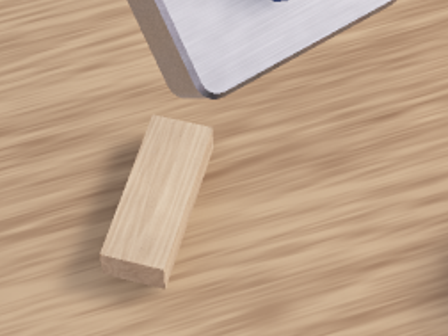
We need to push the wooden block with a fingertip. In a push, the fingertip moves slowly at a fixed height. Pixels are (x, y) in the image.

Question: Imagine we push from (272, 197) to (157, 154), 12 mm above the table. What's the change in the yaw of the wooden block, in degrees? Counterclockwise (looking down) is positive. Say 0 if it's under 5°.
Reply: 39
